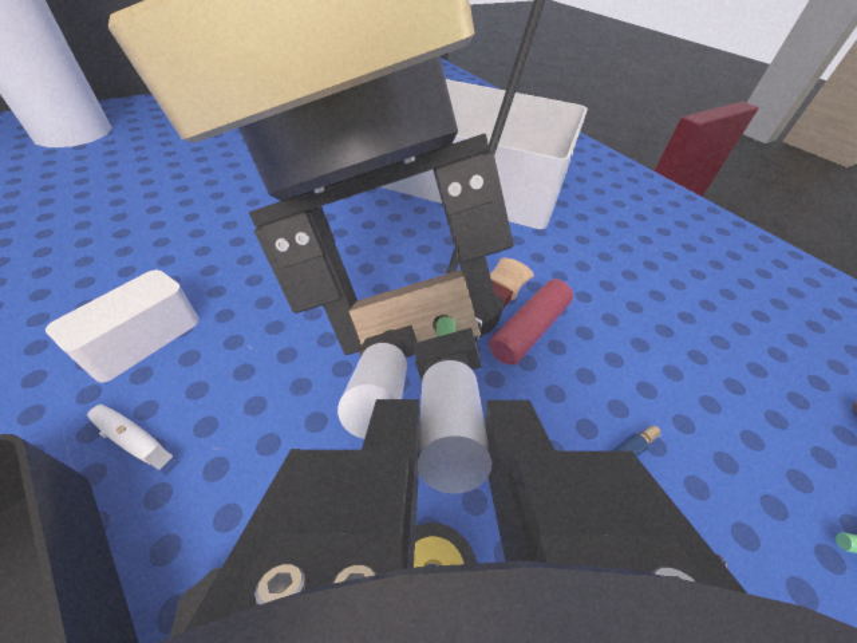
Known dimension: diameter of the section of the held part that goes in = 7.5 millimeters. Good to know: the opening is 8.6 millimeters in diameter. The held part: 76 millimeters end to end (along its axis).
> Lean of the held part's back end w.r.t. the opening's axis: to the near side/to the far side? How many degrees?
Far side, 7°
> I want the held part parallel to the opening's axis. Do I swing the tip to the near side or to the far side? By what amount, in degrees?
Far side, 7°
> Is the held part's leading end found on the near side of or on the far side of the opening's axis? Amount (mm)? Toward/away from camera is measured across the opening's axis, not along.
Near side, 1 mm
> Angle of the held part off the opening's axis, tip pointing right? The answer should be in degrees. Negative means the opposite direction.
1
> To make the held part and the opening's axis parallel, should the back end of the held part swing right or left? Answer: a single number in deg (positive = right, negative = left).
1
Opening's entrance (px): [443, 324]
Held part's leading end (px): [445, 324]
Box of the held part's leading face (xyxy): [436, 316, 455, 333]
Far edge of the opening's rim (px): [444, 334]
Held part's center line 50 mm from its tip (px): [450, 396]
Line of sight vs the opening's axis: 17°
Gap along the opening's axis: 3 mm
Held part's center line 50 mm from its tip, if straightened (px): [451, 377]
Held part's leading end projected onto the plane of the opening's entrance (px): [445, 322]
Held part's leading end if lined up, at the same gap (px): [443, 326]
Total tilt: 7°
